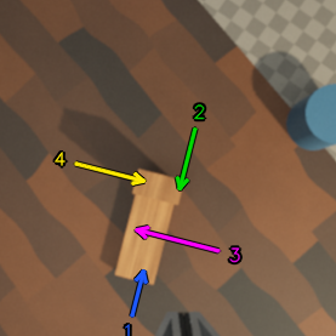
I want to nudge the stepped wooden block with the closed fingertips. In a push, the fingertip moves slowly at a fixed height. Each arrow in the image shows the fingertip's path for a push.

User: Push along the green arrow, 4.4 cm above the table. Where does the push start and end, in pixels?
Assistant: From (195, 129) to (179, 188)

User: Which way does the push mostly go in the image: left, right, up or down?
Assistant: down

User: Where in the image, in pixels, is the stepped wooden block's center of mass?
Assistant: (151, 213)

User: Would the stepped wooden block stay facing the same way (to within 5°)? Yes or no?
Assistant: No
